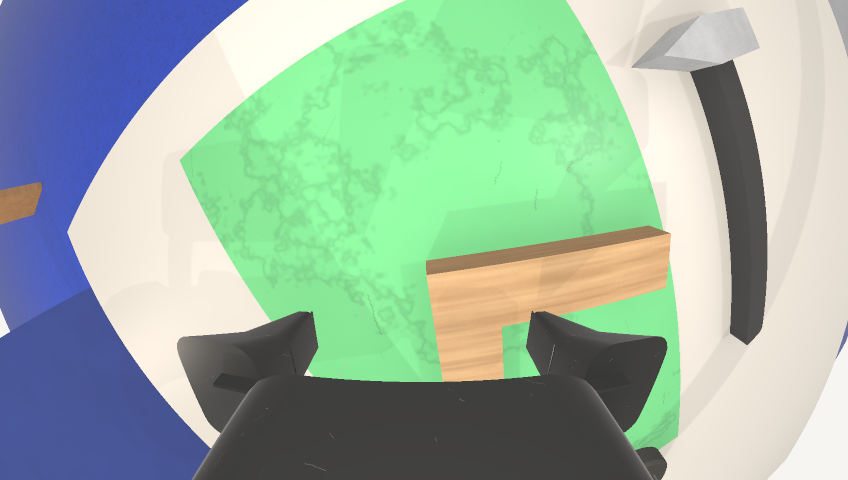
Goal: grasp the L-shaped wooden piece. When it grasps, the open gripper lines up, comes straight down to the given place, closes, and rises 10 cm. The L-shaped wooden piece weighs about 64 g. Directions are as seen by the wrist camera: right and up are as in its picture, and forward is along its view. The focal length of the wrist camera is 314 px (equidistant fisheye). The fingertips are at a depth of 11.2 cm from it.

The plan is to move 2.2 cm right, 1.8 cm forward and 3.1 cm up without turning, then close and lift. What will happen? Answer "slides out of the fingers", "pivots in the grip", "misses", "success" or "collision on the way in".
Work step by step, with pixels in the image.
Open fingertips: [377, 246] and [563, 246]
Their height above the table: 0.6 cm
Way in: a finger hits the L-shaped wooden piece at [575, 251].
Answer: collision on the way in
